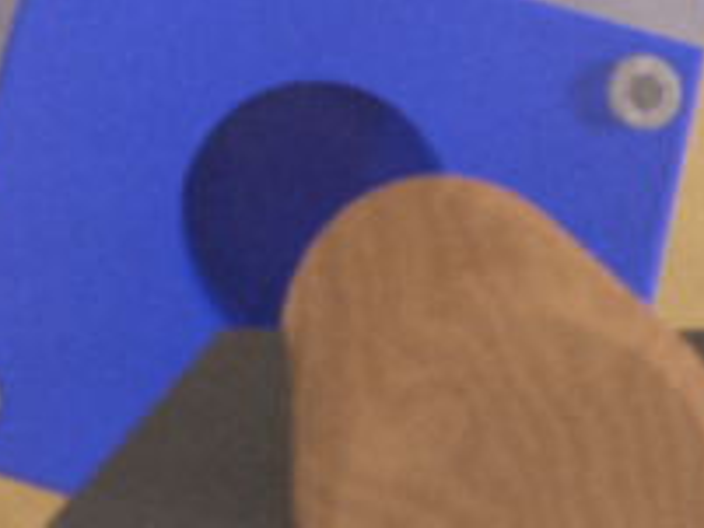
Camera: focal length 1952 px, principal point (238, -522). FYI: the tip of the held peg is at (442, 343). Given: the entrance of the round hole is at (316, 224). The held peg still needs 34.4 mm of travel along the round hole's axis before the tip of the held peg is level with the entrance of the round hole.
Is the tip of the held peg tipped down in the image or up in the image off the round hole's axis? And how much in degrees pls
1° up
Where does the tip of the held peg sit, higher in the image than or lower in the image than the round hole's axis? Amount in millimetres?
4 mm lower
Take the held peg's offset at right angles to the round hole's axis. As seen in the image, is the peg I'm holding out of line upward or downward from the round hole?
downward
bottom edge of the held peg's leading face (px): (445, 490)
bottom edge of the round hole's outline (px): (317, 375)
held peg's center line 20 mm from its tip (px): (472, 404)
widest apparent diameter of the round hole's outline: 296 px
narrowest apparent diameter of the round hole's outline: 277 px
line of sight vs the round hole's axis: 7°
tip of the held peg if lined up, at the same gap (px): (334, 283)
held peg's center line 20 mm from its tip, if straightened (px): (474, 400)
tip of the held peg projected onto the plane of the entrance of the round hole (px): (403, 273)
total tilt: 1°
